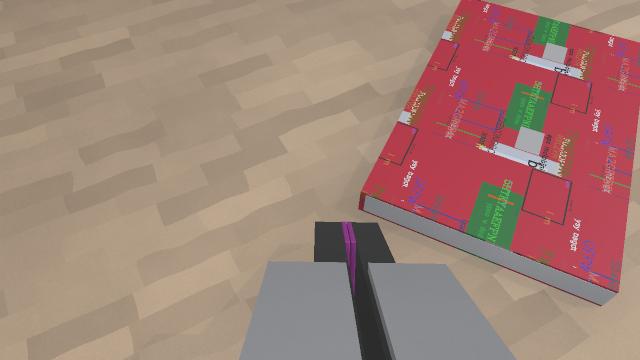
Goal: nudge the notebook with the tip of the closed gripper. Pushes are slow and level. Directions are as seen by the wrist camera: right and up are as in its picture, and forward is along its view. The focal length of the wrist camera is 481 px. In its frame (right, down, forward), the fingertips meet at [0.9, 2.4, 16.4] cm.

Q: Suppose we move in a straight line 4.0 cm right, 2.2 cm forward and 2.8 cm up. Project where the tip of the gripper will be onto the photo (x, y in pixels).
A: [445, 168]

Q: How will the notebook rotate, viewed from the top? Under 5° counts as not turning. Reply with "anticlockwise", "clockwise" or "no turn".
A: no turn

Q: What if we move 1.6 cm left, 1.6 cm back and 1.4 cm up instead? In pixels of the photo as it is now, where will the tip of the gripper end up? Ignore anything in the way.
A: [295, 211]

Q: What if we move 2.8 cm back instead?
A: [350, 264]
